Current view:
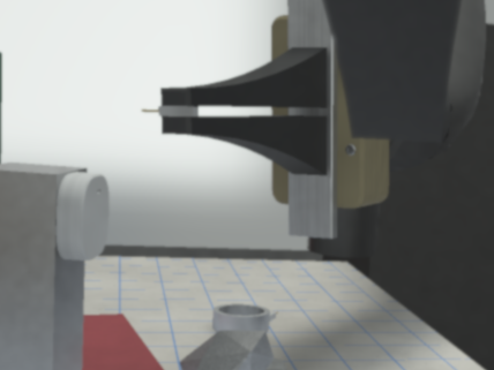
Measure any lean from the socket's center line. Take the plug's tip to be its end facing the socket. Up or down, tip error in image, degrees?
Down 3°

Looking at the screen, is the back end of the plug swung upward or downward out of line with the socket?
upward

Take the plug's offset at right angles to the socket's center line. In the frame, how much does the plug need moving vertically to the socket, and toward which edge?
30 mm, toward the bottom edge

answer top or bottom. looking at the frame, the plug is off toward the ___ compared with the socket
top

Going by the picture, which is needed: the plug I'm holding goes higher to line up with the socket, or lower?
lower

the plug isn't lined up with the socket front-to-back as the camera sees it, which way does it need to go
back, away from the camera

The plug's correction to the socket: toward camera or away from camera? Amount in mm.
Away from camera, 4 mm.
